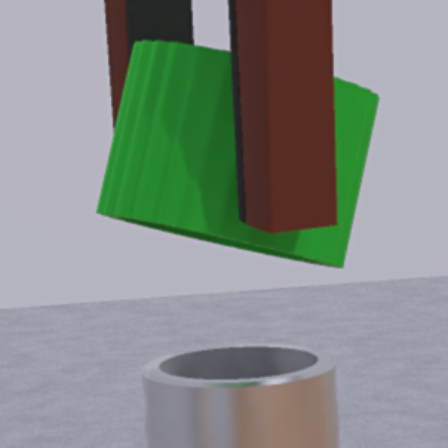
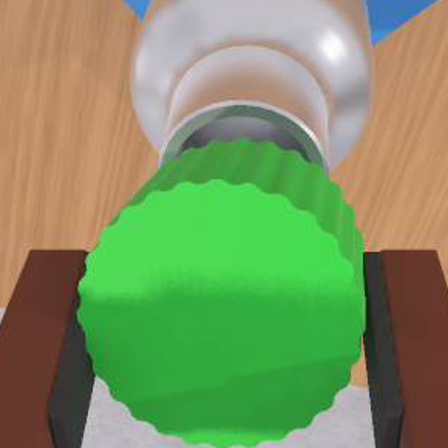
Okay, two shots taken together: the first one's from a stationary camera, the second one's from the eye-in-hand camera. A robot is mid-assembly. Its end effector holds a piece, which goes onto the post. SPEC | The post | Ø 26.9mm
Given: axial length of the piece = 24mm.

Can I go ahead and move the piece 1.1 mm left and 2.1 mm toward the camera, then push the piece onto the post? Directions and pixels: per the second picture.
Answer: No. Swing the piece's back end 5° right and 18° away from the camera, pivoting on its leading end. Then make that move, and guide it straight on.
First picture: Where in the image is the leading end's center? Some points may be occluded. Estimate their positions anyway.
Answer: (219, 240)
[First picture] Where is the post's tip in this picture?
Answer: (238, 362)
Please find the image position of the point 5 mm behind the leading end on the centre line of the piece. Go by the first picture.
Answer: (226, 204)
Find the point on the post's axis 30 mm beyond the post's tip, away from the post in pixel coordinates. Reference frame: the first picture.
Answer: (226, 147)
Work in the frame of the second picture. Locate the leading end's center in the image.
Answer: (242, 257)
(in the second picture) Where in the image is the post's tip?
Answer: (243, 179)
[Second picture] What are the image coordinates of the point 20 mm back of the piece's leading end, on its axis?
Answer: (223, 308)
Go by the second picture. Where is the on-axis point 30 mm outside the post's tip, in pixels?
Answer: (230, 301)
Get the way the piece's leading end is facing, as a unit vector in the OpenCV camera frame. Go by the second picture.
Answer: [0.09, -0.33, 0.94]
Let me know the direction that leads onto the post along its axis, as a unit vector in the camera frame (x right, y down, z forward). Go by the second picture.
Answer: [0.03, -0.62, 0.79]
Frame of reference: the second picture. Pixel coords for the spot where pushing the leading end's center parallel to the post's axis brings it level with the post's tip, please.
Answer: (248, 191)
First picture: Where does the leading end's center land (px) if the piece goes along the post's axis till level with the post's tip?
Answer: (226, 365)
